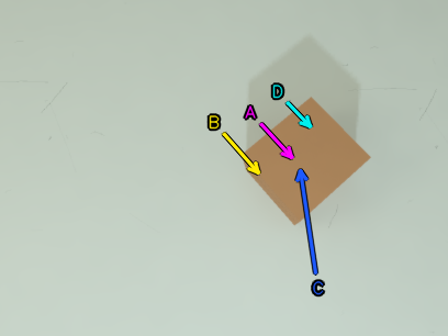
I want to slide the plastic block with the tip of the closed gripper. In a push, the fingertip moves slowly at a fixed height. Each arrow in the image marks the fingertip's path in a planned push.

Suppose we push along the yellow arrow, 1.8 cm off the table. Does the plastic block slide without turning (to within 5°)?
No
